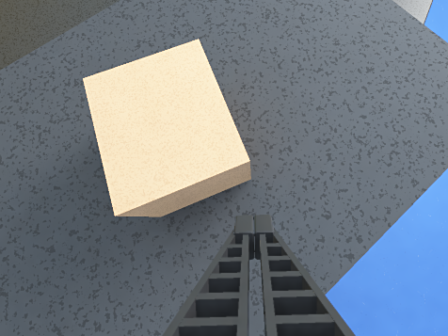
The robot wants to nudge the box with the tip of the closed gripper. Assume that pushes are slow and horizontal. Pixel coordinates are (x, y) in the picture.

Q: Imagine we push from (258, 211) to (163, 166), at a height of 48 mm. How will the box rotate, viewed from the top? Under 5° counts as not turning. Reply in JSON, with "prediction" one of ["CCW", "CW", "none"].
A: {"prediction": "CW"}
